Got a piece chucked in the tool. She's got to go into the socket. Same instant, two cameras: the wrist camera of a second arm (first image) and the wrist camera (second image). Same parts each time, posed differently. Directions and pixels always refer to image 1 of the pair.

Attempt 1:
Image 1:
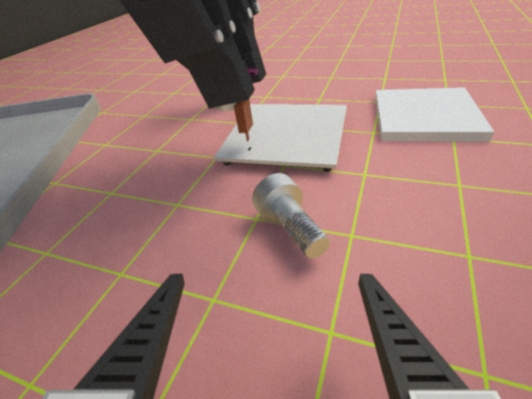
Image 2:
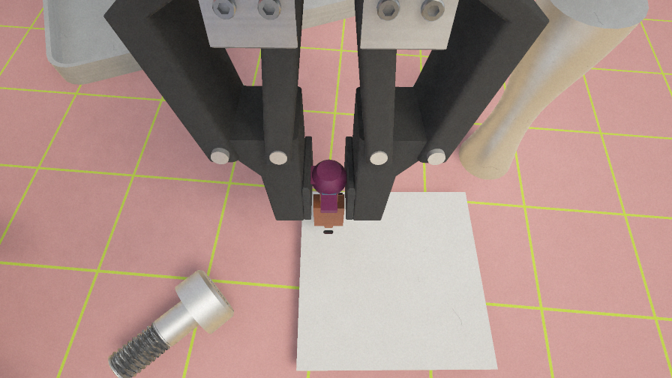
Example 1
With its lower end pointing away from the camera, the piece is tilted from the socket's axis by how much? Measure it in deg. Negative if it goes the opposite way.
0
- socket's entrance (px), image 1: (249, 148)
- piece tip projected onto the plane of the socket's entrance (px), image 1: (249, 148)

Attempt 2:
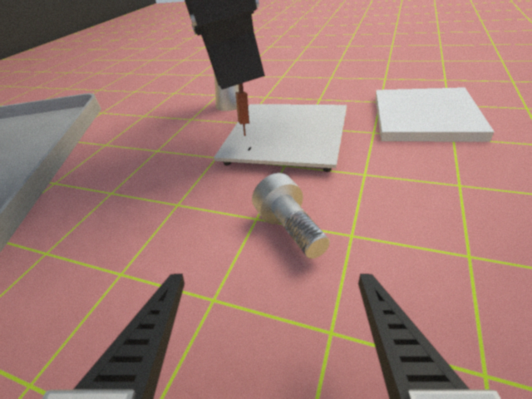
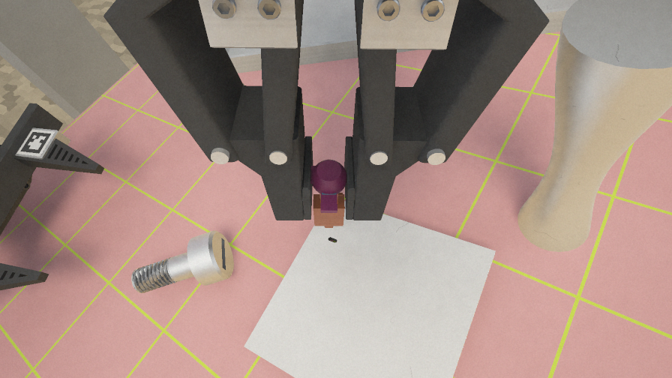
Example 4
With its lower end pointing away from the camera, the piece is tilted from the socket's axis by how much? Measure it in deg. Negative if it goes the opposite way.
-16
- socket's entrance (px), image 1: (249, 148)
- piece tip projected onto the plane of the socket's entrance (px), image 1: (247, 148)

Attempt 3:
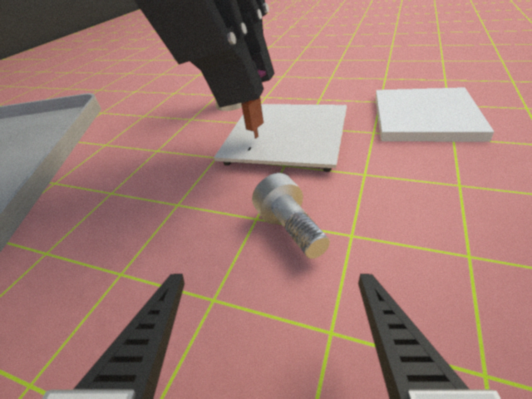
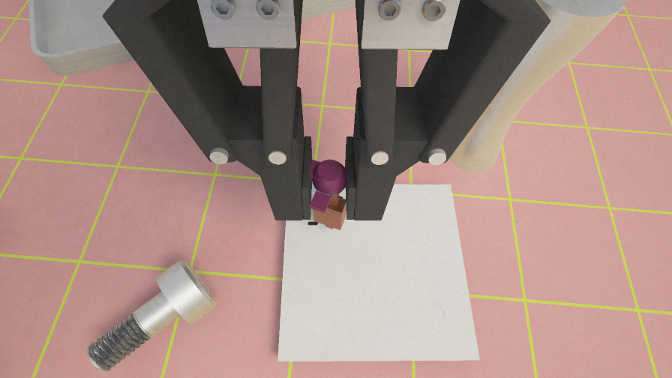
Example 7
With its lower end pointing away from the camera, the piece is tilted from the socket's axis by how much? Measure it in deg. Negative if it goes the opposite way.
1
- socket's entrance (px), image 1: (249, 148)
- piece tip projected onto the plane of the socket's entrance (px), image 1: (257, 142)

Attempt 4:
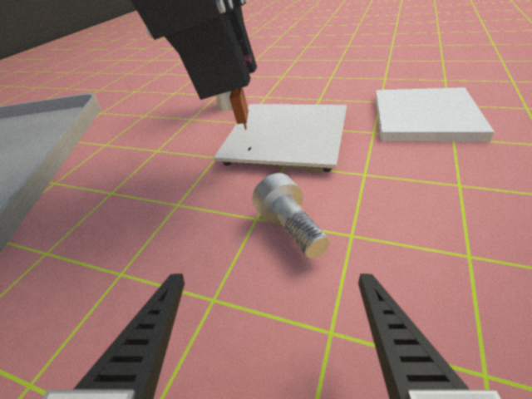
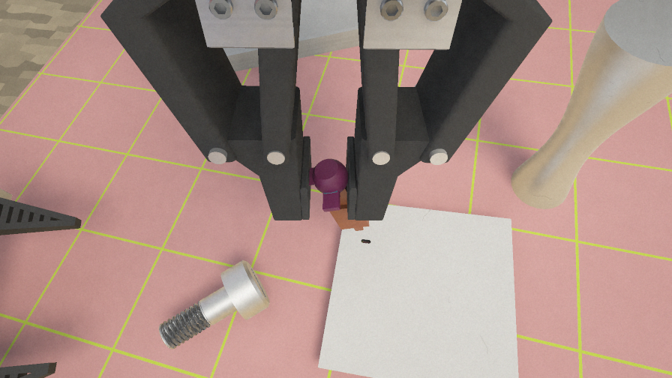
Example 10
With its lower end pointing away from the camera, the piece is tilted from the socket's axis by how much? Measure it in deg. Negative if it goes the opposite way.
10
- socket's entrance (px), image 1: (249, 148)
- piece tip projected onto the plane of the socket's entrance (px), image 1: (250, 150)
